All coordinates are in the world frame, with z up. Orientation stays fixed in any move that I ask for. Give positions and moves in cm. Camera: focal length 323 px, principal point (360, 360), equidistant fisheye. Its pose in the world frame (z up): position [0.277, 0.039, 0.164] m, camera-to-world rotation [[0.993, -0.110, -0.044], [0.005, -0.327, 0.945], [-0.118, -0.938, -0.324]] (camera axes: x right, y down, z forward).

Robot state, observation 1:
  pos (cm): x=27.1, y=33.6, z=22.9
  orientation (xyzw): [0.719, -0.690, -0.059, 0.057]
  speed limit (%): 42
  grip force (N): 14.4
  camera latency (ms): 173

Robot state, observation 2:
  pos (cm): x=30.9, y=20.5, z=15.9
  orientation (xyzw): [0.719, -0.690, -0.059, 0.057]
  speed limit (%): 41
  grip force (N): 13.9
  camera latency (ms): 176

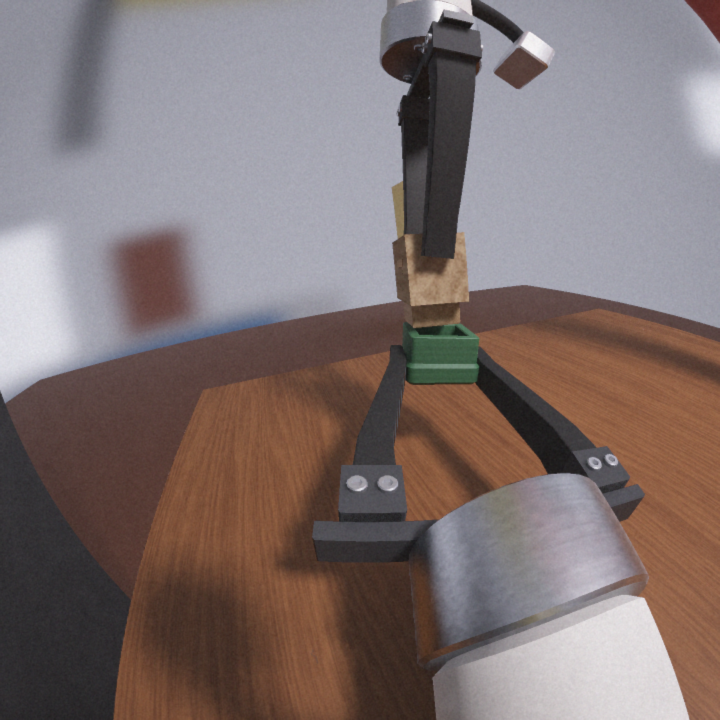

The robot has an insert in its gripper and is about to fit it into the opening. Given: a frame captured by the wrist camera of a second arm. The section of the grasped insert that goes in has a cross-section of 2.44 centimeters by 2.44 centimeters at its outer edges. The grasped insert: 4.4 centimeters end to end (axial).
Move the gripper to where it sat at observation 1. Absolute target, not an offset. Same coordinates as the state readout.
x=27.1, y=33.6, z=22.9

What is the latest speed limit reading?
41%
